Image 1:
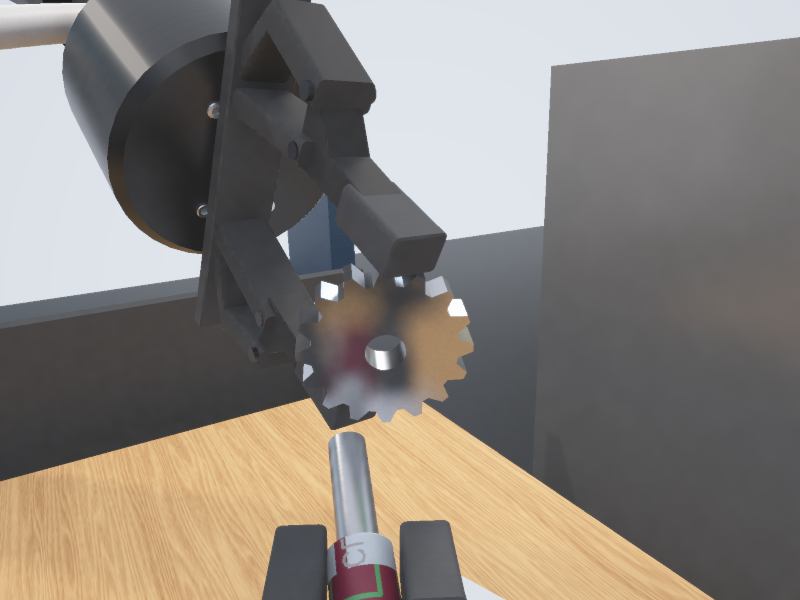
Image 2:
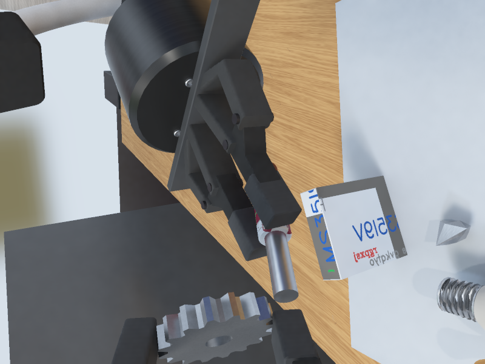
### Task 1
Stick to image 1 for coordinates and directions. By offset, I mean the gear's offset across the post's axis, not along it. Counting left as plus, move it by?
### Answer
12.6 mm
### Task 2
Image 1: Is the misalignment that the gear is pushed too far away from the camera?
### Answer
No
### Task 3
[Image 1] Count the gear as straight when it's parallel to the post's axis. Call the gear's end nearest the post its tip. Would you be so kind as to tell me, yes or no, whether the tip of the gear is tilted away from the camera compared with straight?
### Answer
No
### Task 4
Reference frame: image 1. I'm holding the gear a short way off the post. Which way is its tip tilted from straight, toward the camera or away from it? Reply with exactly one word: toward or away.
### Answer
toward
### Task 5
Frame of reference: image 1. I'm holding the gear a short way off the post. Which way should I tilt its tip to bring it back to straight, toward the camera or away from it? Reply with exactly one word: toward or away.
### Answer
away
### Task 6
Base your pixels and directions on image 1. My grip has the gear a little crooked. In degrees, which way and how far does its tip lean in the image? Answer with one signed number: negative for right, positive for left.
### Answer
3°
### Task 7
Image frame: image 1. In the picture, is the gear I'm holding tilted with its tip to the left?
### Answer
Yes
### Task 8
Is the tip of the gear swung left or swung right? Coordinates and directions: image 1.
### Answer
It's swung left.
